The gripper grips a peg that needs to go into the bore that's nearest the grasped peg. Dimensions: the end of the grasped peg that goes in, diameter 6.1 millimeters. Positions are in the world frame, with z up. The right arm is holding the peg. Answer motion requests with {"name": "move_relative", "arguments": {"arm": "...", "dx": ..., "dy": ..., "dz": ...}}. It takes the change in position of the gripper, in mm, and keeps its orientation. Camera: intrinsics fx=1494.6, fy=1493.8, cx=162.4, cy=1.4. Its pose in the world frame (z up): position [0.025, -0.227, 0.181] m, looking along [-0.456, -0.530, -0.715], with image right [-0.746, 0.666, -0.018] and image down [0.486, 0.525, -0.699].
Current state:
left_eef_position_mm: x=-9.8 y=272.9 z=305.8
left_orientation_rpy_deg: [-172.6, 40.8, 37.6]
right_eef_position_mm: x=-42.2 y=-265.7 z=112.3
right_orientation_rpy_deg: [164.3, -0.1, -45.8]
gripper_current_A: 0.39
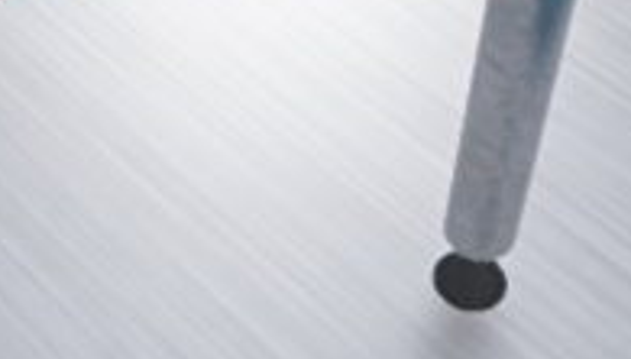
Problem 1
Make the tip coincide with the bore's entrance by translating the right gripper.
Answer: {"name": "move_relative", "arguments": {"arm": "right", "dx": -0.1, "dy": 0.0, "dz": -7.1}}
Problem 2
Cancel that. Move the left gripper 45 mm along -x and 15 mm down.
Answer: {"name": "move_relative", "arguments": {"arm": "left", "dx": -45.0, "dy": 0.0, "dz": -15.0}}
